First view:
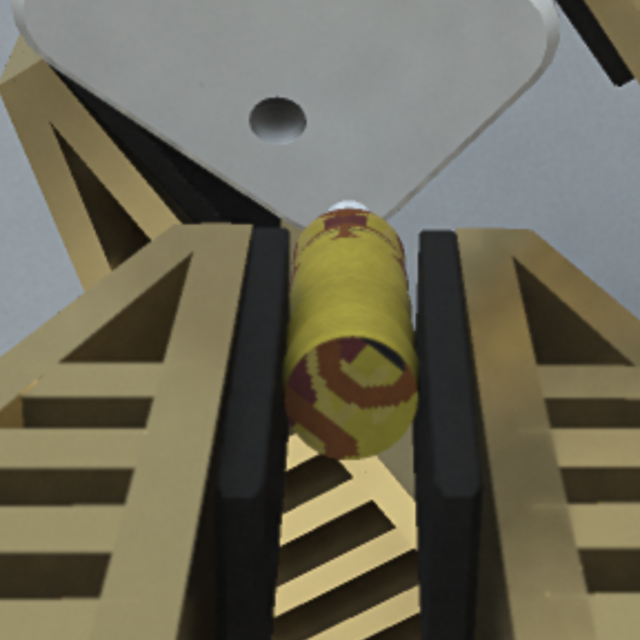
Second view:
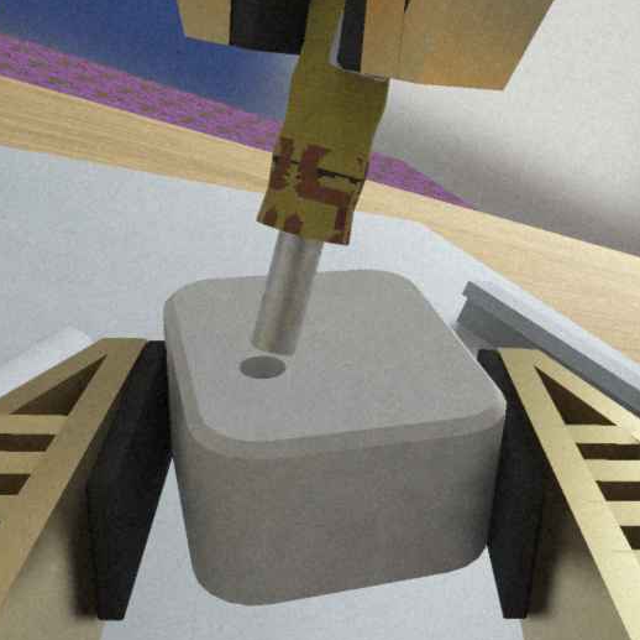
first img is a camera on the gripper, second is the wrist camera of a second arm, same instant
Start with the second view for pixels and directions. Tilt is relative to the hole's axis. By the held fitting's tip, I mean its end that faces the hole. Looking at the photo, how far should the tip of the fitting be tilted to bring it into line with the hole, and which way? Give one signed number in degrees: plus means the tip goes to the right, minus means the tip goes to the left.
13°
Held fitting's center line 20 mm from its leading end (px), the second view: (335,107)

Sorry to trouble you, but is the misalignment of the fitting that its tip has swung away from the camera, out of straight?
No

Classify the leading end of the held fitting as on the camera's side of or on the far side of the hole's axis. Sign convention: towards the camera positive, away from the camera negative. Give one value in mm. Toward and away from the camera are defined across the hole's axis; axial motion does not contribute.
7.4

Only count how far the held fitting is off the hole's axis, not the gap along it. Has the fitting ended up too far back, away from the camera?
No
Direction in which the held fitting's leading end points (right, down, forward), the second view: [-0.27, 0.96, 0.13]
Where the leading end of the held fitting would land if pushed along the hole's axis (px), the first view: (349,179)
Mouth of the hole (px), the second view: (262,367)
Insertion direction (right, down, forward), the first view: [-0.09, -0.56, 0.83]
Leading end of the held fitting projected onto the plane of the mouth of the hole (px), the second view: (271,410)
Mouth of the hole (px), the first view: (277,121)
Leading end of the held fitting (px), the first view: (348,224)
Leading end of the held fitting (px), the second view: (272,348)
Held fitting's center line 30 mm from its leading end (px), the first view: (350,364)
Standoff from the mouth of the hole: 5.9 mm
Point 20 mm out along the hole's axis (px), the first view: (264,286)

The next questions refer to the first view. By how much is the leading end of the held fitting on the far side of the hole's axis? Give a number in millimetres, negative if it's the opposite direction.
5.0
